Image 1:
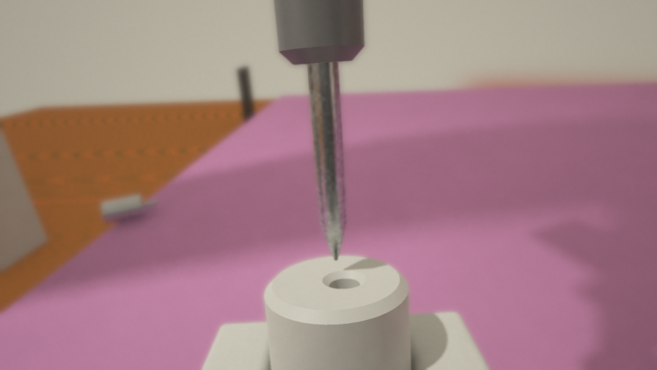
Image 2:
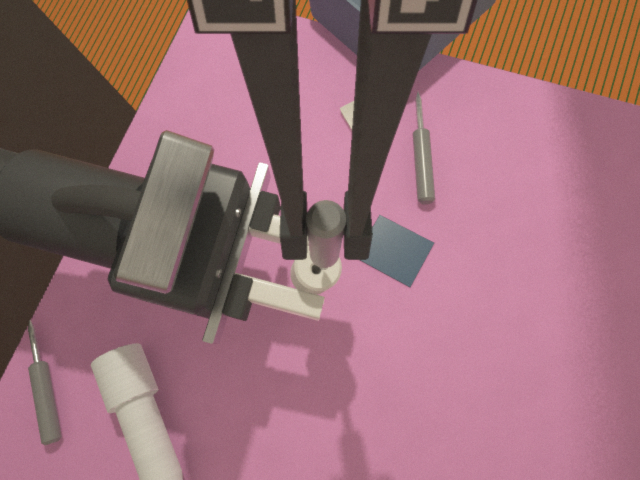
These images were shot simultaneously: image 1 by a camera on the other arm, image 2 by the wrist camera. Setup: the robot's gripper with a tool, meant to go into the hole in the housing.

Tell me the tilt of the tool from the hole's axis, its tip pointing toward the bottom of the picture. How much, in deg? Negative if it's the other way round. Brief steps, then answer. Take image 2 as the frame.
Tip at [323, 267]
50 mm back along its center line: [324, 246]
If it were straight, that would be at [341, 251]
The difference has a component of 4.4 px toward the top of the picture
At about 2.37 px/mm, that's 4.4 / 2.37 = 1.9 mm
Its rear end leans asin(1.9 / 50) = 2° that way, so its tip points toward the bottom of the picture
So: 2
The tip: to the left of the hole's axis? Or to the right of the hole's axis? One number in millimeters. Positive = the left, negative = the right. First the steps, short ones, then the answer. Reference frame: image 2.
Tip at [323, 267], hole at [316, 269]
Gap along the axis ≈ 2.4 mm
Pushed straight in, it lands at [323, 268]
Its miss has a component of 6.5 px to the right
Scale that way ≈ 1.9 px/mm
Offset = 6.5 / 1.9 = 3.4 mm
So: -3.4
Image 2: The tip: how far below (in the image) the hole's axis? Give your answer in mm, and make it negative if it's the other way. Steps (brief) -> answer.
Tip at [323, 267], hole at [316, 269]
Gap along the axis ≈ 2.4 mm
Pushed straight in, it lands at [323, 268]
Its miss has a component of 0.7 px toward the top of the picture
Scale that way ≈ 1.9 px/mm
Offset = 0.7 / 1.9 = 0.4 mm
So: -0.4
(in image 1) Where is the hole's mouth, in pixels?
[344, 279]
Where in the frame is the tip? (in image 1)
[335, 259]
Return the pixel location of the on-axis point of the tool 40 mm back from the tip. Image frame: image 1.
[319, 20]
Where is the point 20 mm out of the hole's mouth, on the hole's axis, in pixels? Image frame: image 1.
[337, 165]
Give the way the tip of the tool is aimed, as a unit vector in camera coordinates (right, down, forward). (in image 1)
[0.07, 0.95, 0.30]
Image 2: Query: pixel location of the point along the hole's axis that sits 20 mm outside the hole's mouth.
[322, 263]
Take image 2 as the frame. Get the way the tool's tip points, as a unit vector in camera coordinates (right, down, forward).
[0.00, 0.23, 0.97]
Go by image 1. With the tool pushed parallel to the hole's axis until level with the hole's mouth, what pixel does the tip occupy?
[336, 272]
